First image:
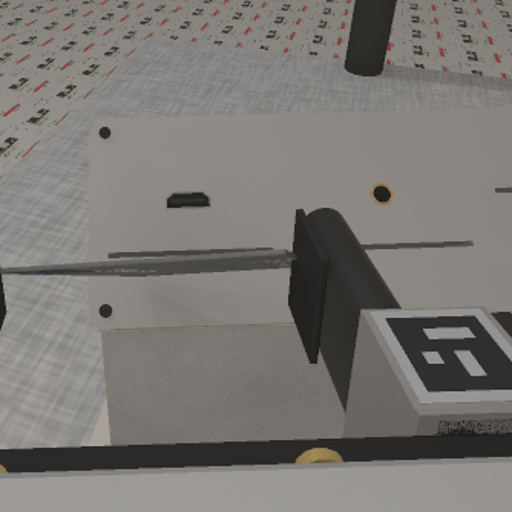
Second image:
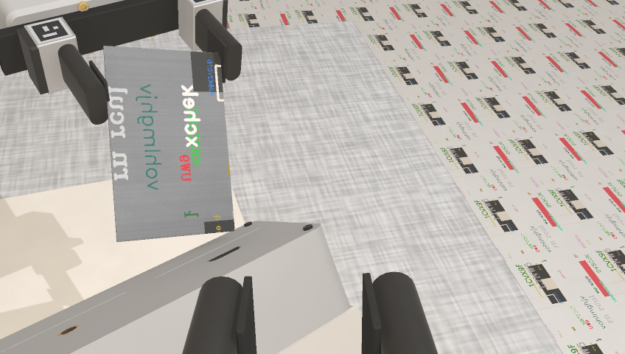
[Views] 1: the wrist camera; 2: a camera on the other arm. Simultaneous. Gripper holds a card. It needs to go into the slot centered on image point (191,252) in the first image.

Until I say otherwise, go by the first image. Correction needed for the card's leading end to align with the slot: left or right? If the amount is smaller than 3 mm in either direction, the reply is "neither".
left

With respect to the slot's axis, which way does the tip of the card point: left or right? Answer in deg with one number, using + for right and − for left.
19

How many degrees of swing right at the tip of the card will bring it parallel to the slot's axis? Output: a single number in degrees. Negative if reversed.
-19

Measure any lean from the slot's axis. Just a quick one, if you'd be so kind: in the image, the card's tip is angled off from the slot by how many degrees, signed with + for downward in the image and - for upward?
-5°

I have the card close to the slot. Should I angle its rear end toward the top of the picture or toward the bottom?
Top

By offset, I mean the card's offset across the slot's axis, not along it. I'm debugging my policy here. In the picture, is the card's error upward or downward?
Downward

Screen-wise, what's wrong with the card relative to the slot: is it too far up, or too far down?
It's too far down on the screen.
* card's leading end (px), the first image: (224, 270)
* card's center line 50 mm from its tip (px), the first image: (180, 266)
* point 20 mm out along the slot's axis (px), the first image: (196, 243)
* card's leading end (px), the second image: (178, 236)
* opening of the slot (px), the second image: (210, 251)
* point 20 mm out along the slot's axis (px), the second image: (194, 210)
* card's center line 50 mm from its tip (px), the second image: (170, 126)
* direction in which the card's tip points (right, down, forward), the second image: [0.09, 0.99, -0.08]
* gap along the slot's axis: 11.1 mm
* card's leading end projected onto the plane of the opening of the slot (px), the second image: (187, 258)
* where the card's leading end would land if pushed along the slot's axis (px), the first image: (219, 273)

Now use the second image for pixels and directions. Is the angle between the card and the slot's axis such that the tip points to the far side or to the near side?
near side

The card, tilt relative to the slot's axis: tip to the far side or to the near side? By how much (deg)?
near side, 10°
